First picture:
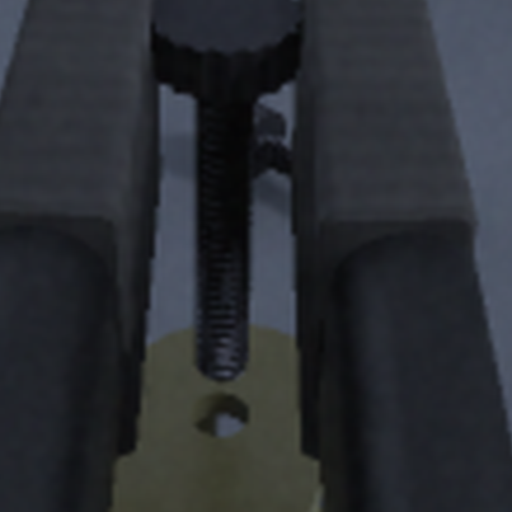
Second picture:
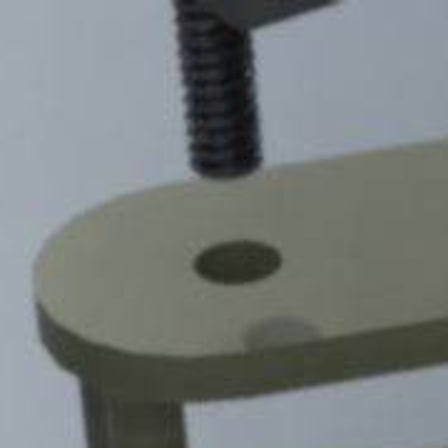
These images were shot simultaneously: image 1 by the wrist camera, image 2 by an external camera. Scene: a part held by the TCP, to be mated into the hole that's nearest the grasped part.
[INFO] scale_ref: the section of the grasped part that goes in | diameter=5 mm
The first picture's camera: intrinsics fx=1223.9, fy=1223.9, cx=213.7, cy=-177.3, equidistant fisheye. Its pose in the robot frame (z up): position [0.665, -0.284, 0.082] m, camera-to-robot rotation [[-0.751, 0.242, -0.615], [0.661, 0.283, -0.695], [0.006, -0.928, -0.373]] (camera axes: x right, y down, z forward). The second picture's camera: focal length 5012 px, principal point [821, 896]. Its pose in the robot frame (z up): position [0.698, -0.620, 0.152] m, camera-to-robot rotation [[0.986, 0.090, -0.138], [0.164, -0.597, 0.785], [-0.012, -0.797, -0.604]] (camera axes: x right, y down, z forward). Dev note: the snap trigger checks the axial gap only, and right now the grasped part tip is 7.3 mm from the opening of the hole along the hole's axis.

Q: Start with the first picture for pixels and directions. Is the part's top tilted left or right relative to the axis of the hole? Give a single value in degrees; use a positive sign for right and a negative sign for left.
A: 0
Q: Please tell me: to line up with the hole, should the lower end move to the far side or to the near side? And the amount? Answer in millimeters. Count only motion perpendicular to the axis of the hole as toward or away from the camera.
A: near side, 0.1 mm
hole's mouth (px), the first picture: [219, 414]
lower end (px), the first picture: [221, 364]
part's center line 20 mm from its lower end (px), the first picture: [223, 205]
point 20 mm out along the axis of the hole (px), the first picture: [221, 268]
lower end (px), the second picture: [226, 163]
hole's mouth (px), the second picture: [237, 262]
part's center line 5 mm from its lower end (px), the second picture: [219, 94]
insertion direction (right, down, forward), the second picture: [0.01, 0.80, 0.60]
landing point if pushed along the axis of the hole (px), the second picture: [235, 262]
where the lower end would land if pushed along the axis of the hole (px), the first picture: [221, 413]
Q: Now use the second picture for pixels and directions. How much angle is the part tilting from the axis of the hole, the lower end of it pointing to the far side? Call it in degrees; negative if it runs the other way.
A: 0
